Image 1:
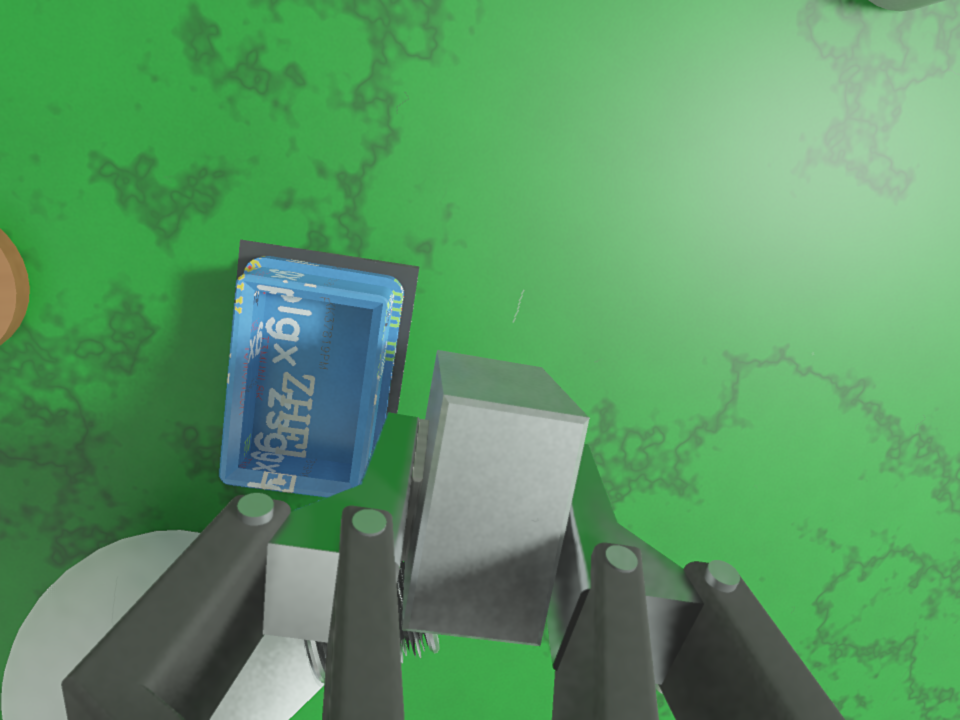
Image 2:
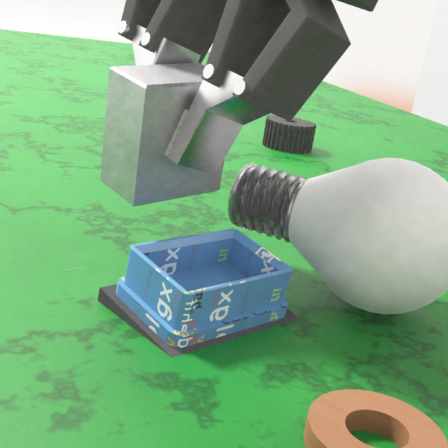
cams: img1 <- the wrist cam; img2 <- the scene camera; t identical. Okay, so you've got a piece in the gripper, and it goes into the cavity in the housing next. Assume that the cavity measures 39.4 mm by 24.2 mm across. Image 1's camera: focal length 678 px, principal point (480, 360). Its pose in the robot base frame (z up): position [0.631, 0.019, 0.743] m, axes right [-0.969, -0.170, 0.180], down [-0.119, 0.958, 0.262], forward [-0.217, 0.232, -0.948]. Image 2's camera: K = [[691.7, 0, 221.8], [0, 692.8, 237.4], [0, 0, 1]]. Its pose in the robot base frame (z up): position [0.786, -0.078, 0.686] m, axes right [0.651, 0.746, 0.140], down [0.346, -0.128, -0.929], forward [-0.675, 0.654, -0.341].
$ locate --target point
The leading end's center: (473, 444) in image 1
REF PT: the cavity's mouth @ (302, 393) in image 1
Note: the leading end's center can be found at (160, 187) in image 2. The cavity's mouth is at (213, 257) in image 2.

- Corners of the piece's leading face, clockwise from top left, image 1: (440, 354), (536, 369), (504, 529), (412, 517)
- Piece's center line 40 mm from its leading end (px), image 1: (493, 525)
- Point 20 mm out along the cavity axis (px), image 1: (280, 425)
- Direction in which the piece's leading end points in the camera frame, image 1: [-0.09, -0.18, 0.98]
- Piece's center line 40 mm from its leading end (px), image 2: (174, 76)
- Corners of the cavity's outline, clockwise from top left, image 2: (142, 248), (234, 232), (281, 266), (188, 286)
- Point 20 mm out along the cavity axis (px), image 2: (227, 201)
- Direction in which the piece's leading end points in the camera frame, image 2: [-0.15, 0.87, 0.46]
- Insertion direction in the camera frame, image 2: [-0.22, 0.88, 0.42]
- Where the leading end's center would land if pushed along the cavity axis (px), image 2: (156, 207)
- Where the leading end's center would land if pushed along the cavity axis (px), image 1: (471, 430)
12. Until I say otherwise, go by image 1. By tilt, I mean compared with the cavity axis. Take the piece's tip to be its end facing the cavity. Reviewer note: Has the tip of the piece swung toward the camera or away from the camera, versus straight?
The tip has swung 4° away from the camera.
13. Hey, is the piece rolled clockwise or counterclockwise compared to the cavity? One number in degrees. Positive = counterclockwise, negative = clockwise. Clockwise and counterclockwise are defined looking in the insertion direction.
-1
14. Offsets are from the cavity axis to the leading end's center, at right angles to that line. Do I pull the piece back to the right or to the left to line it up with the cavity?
left
